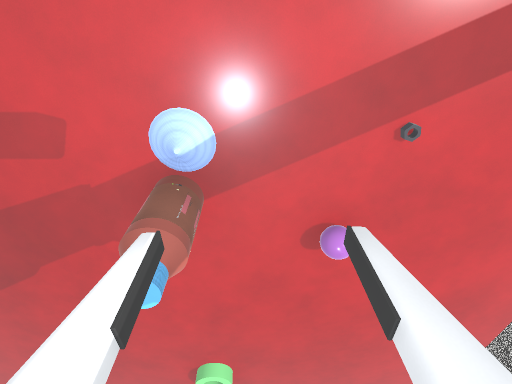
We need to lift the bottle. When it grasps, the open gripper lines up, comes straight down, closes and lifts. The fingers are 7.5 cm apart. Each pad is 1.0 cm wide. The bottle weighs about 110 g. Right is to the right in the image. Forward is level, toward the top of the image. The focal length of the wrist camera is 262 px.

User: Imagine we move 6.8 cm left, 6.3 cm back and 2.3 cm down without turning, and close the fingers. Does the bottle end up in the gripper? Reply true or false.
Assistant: true

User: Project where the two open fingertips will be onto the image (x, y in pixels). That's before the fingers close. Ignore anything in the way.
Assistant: (78, 296) and (203, 293)

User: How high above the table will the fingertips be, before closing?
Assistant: 10.2 cm
